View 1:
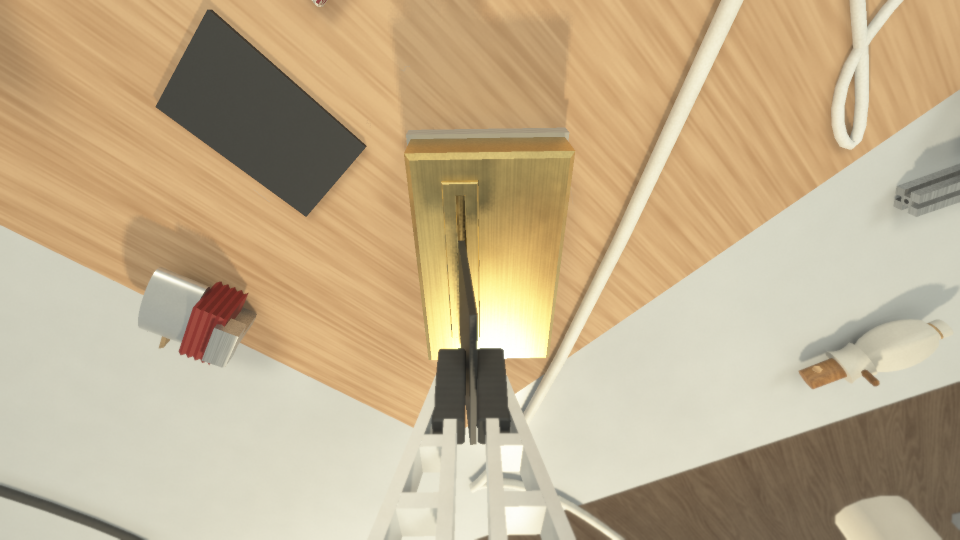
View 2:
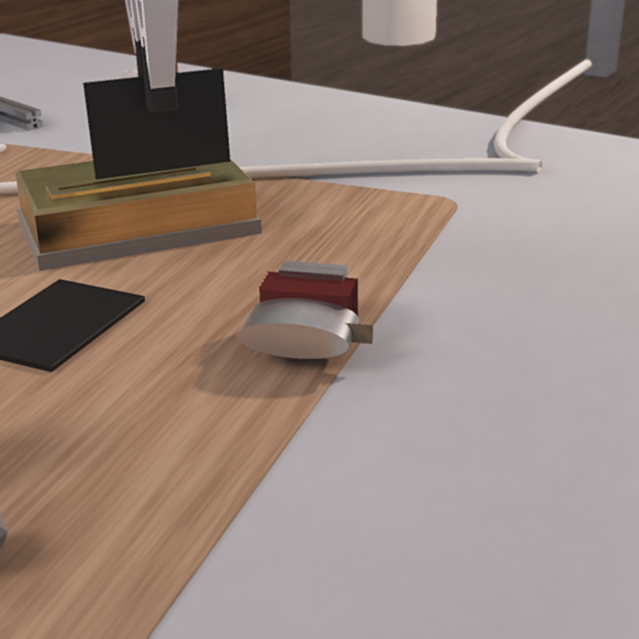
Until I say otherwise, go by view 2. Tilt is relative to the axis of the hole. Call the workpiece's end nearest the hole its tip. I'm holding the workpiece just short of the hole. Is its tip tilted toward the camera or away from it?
Toward the camera.

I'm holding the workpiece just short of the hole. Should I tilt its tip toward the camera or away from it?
Away from the camera.

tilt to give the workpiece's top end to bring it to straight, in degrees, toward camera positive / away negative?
+6°

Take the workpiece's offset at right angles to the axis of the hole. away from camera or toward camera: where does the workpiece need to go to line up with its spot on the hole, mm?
toward camera, 2.5 mm

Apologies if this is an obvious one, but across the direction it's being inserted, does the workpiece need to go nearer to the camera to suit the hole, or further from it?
nearer

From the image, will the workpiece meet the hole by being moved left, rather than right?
Yes
